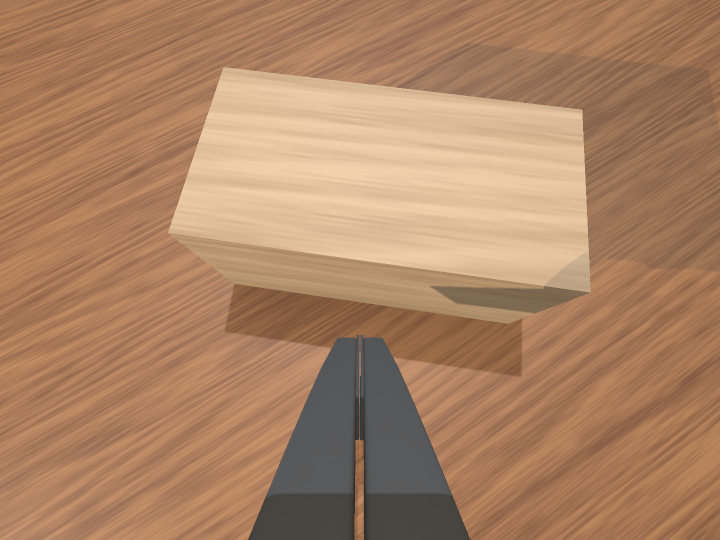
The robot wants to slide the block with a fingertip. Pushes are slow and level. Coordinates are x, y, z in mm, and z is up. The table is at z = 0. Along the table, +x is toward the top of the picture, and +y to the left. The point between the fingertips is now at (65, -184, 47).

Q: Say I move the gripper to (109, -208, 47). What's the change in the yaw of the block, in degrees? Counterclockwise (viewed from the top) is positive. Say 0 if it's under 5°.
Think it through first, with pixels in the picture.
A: The push goes from (359, 355) to (438, 211).
In the picture, it goes mostly up.
The center of mass is at (381, 209). Projected to the push's height, it's at (385, 181).
The push's line passes right of the center of mass.
Pushing up, right of the center of mass, turns it counterclockwise.
Answer: 21
